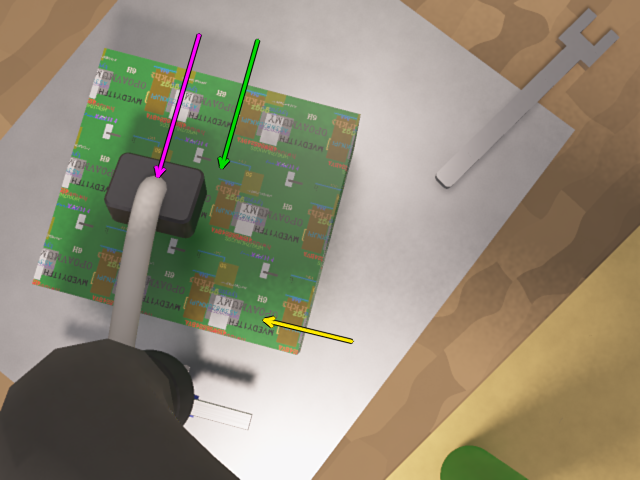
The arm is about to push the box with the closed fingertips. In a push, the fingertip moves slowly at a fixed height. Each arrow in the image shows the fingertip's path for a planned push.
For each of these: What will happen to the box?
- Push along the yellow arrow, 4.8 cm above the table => It slides, and turns clockwise by about 15° (seen from above).
